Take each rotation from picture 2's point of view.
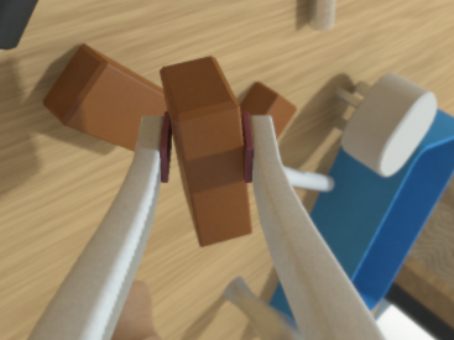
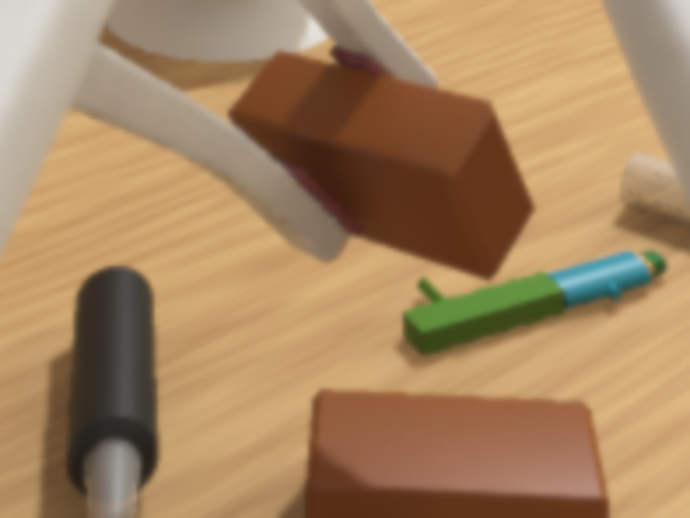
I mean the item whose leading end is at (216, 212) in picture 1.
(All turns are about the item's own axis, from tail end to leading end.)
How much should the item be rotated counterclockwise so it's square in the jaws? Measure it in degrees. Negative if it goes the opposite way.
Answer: 14
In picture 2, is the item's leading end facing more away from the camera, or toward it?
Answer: toward
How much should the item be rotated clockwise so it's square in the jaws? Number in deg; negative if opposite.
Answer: -14
